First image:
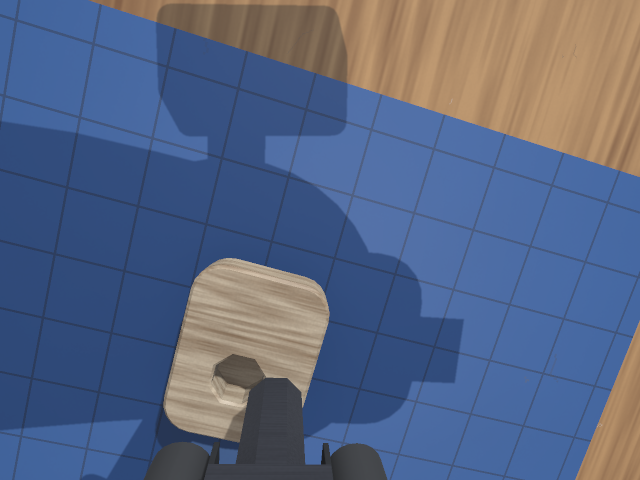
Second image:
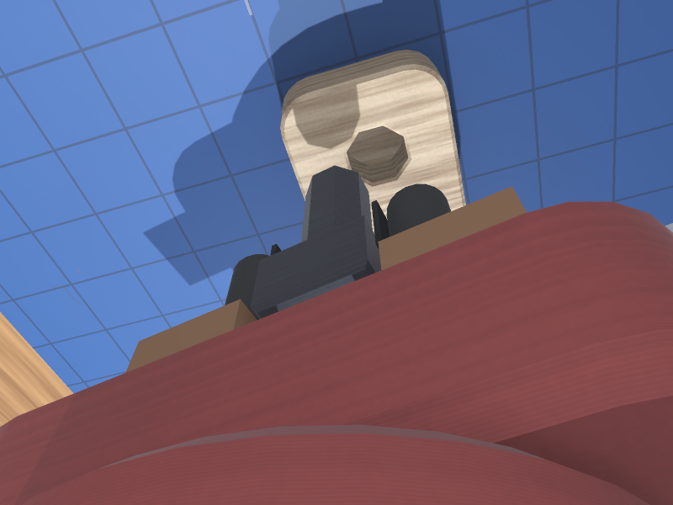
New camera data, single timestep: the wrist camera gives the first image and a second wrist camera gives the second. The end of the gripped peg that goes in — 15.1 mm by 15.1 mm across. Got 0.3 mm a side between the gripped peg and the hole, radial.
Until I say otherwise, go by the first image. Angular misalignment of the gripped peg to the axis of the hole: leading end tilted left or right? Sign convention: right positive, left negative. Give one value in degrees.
-2

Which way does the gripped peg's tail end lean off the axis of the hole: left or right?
right

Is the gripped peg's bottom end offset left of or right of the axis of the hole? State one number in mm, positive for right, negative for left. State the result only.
12.5

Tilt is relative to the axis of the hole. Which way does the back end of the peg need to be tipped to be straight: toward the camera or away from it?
The back end needs to be tipped toward the camera.

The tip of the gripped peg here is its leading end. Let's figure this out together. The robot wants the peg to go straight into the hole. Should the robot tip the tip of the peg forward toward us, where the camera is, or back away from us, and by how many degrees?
Back away from us, 2 degrees.
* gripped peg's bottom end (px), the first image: [274, 401]
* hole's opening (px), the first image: [237, 381]
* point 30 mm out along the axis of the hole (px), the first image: [215, 446]
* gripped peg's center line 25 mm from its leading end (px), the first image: [270, 469]
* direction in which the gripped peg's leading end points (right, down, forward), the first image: [-0.09, -0.19, 0.98]
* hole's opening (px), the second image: [377, 156]
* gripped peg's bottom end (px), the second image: [337, 194]
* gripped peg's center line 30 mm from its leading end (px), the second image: [337, 262]
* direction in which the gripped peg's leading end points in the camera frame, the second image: [0.00, -0.57, 0.82]
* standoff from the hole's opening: 10.0 mm
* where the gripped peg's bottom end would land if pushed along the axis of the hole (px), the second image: [335, 175]
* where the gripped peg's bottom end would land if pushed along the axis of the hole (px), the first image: [276, 383]
